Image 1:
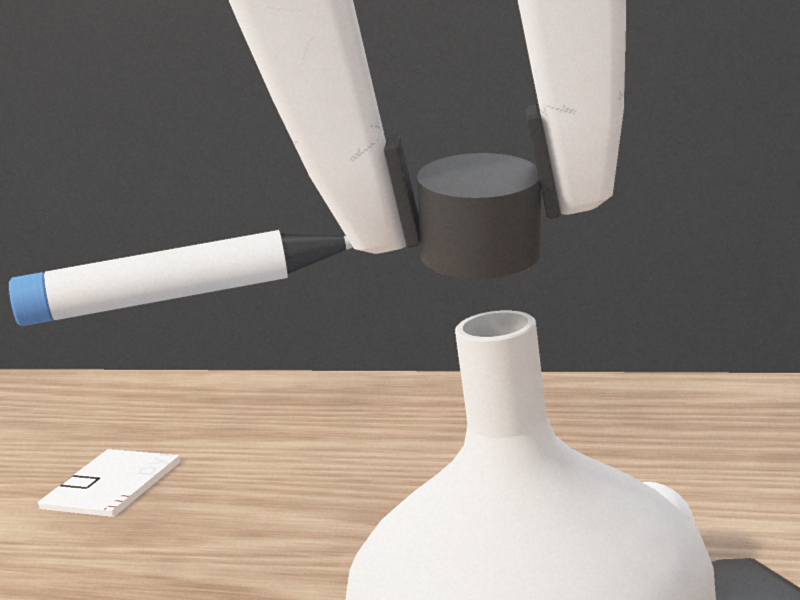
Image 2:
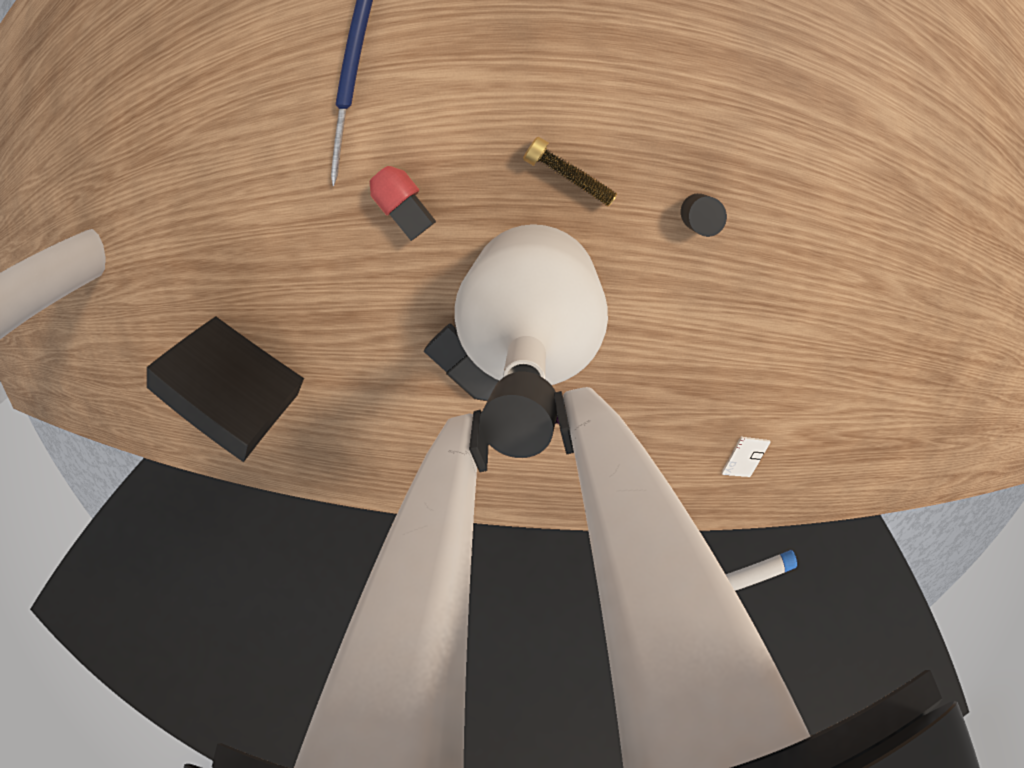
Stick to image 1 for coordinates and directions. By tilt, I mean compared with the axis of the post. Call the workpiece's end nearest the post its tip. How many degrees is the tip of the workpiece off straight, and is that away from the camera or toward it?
6°, away from the camera
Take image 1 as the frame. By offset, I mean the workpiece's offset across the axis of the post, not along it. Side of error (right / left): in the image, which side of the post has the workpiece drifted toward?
Left
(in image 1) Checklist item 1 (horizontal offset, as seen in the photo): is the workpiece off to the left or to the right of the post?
Left
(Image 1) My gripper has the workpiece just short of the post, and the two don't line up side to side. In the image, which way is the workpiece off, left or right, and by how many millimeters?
Left, 0.9 mm
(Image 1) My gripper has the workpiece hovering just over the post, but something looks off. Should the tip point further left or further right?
Further right.
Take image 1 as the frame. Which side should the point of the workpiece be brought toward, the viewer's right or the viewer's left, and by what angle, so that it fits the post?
The viewer's right, 5°
